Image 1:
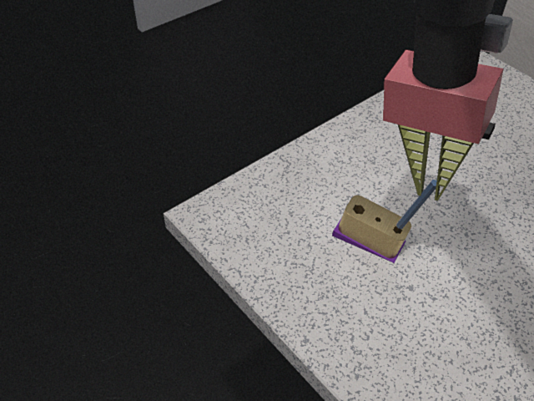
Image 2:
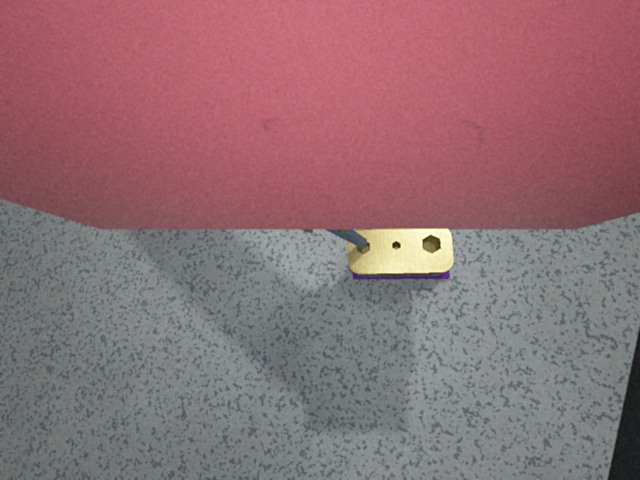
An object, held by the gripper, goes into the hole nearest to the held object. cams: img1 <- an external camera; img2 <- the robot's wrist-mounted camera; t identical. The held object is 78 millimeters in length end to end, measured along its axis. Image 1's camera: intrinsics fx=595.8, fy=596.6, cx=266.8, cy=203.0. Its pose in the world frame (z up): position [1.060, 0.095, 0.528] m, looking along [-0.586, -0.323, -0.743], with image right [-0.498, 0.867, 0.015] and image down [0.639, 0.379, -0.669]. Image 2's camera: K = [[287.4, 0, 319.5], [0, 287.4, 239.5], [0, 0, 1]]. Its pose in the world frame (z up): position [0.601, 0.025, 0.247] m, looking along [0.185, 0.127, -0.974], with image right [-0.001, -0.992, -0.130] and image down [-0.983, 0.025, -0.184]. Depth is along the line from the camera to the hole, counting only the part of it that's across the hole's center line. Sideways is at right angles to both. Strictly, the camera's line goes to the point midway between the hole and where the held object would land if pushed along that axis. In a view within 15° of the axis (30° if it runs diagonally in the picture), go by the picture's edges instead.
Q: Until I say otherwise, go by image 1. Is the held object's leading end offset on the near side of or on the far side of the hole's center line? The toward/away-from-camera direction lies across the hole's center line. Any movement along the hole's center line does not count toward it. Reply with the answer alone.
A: near side
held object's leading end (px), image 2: (361, 242)
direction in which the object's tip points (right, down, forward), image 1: [-0.25, 0.55, 0.80]
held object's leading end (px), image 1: (399, 225)
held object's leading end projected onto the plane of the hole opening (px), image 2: (363, 244)
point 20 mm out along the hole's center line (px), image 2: (359, 242)
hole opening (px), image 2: (363, 246)
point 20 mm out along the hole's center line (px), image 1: (403, 218)
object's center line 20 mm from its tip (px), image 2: (353, 237)
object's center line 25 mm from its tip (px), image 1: (410, 212)
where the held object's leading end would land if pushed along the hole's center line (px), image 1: (397, 230)
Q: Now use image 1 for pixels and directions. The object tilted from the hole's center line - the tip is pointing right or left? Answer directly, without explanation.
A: left
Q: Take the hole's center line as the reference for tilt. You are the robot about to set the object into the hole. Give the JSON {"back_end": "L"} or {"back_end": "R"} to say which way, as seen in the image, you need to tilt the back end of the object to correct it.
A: {"back_end": "L"}
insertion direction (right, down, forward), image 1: [-0.13, 0.61, 0.78]
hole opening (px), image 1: (397, 229)
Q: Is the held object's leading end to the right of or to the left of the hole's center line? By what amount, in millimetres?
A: 0 mm
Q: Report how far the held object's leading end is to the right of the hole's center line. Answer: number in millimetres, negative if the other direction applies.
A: 0
